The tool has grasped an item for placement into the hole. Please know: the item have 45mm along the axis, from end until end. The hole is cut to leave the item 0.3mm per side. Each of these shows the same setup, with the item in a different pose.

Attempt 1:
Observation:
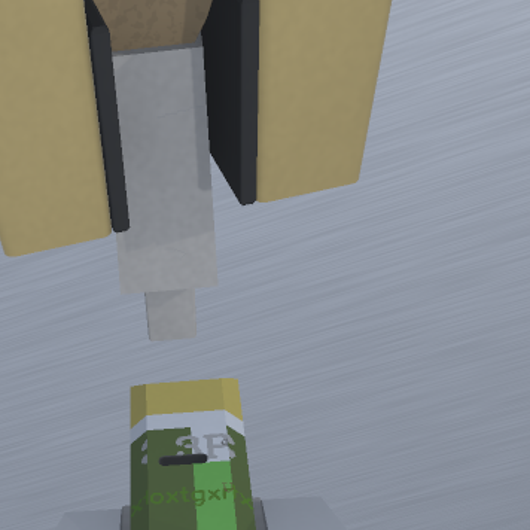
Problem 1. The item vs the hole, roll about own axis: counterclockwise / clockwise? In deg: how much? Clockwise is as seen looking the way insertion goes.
0.0°
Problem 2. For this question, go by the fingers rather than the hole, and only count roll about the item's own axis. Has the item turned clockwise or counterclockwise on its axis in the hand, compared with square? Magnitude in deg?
12.6° clockwise
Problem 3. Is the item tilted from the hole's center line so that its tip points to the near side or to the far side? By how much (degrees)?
0.2° to the near side
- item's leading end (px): (172, 337)
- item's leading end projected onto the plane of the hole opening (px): (181, 459)

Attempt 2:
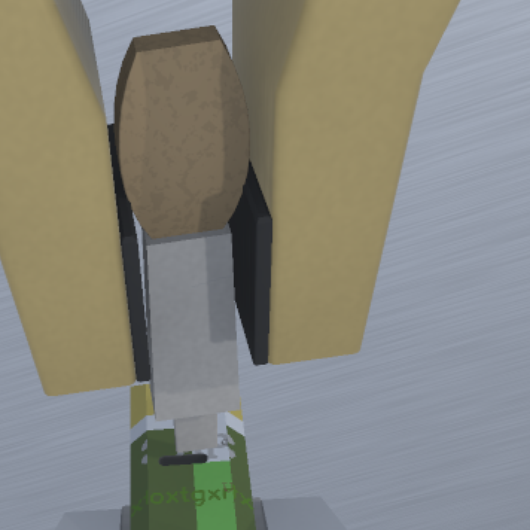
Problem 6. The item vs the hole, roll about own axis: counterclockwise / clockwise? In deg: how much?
5.5° counterclockwise
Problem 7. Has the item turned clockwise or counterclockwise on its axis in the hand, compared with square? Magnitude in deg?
0.0°
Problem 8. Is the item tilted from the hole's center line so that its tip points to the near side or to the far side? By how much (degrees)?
0.0°
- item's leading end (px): (196, 448)
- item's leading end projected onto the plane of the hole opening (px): (197, 458)

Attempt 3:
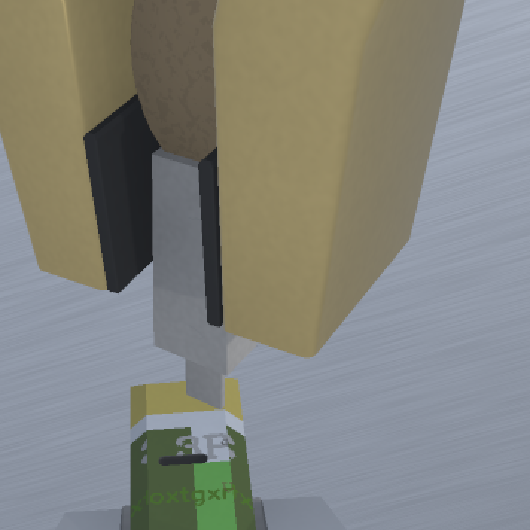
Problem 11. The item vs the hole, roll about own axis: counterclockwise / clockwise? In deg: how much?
37.1° clockwise
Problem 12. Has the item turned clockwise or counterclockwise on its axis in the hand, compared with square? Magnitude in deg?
1.8° clockwise
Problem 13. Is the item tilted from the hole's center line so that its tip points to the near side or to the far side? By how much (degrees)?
0.0°
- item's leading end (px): (205, 400)
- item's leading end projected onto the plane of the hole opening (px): (207, 449)

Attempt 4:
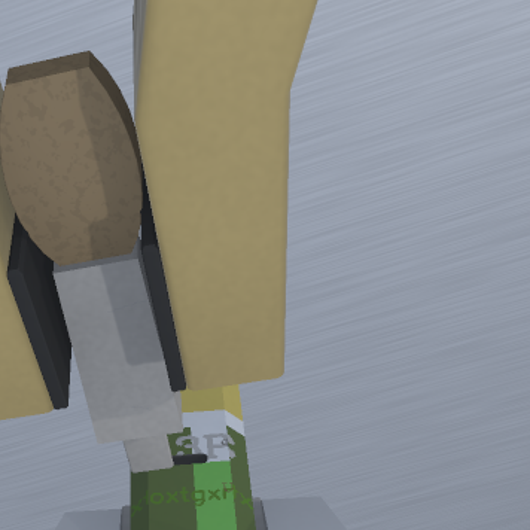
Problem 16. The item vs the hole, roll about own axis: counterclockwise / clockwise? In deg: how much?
0.0°
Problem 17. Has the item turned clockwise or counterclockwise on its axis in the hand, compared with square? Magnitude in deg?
0.0°
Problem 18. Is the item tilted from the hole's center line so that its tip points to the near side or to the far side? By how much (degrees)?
0.1° to the far side
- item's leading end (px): (152, 468)
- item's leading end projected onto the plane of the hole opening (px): (154, 481)

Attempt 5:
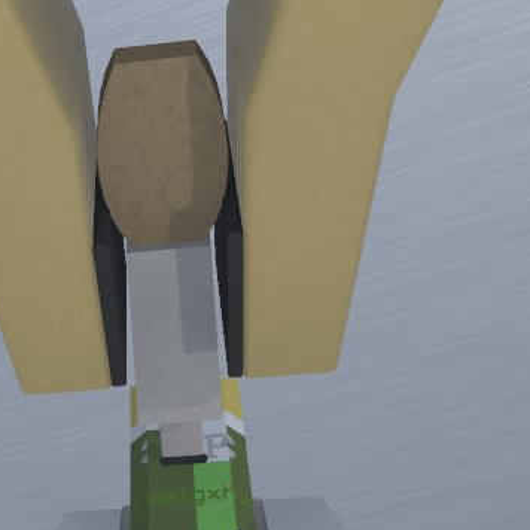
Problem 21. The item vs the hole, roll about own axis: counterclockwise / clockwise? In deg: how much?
0.0°
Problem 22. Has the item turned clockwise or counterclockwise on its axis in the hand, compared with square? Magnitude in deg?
0.0°
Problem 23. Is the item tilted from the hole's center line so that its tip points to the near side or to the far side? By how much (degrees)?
0.0°
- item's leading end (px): (182, 453)
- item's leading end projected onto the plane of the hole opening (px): (183, 459)

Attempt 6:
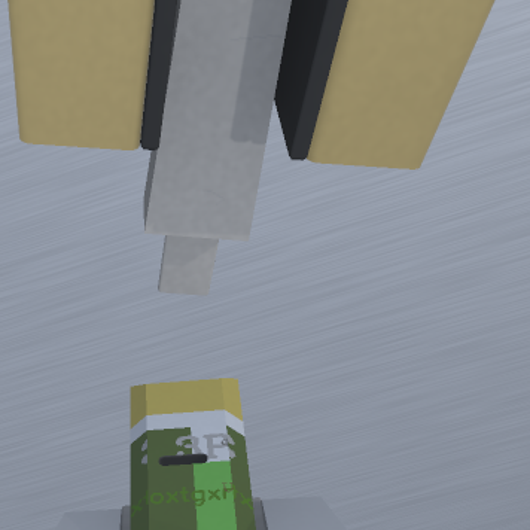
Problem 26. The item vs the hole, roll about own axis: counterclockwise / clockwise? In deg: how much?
0.2° clockwise
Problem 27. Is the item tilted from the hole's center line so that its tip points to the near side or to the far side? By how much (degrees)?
0.6° to the far side
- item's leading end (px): (182, 291)
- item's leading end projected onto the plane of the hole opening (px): (192, 466)

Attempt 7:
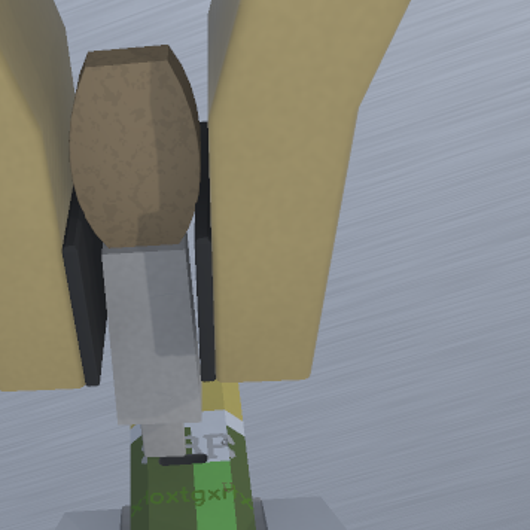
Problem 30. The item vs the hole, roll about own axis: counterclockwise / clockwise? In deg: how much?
3.3° clockwise
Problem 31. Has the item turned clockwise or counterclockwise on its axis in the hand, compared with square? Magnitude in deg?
0.0°
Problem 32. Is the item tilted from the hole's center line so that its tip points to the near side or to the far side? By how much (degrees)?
0.2° to the far side
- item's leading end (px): (165, 454)
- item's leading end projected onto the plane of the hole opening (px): (165, 459)

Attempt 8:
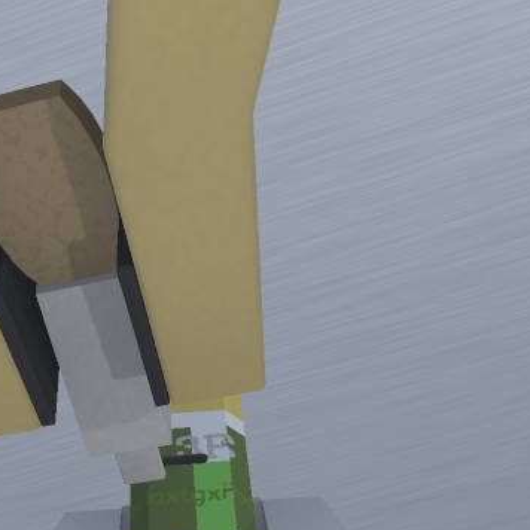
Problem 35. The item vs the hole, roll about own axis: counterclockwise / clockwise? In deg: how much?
0.0°
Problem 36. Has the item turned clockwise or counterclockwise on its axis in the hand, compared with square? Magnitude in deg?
0.0°
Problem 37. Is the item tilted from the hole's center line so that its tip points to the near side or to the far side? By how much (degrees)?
0.2° to the near side
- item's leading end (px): (145, 479)
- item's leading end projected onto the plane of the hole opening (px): (145, 482)
